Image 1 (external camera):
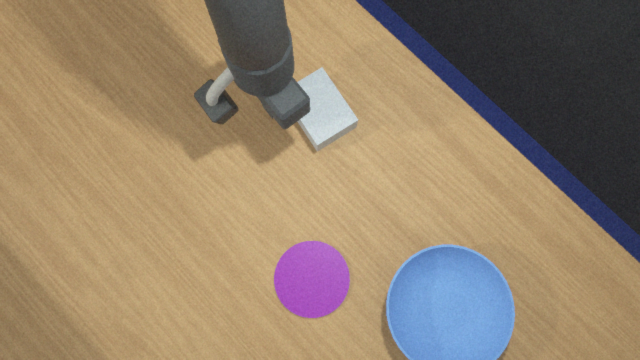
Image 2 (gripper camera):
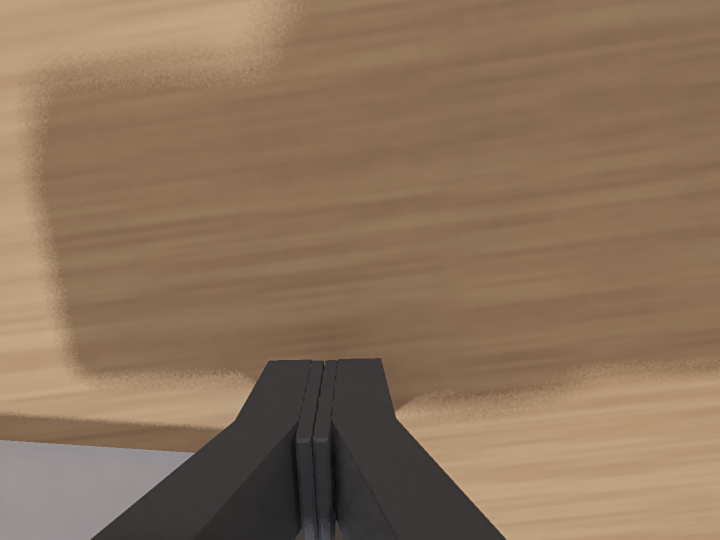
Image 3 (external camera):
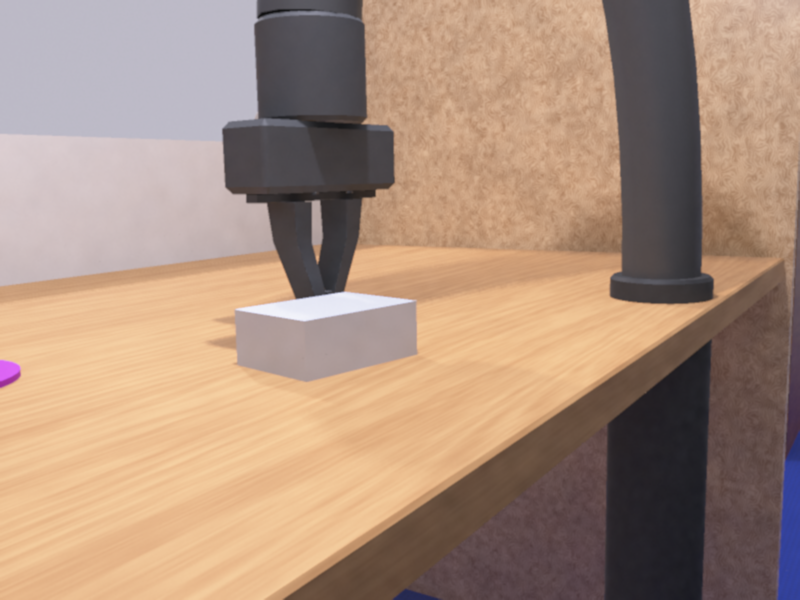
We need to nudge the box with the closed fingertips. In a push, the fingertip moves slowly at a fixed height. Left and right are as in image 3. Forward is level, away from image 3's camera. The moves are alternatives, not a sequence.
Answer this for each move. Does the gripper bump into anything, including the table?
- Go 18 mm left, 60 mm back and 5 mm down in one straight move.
Yes.
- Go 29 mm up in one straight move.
No.
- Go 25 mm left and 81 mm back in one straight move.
Yes.
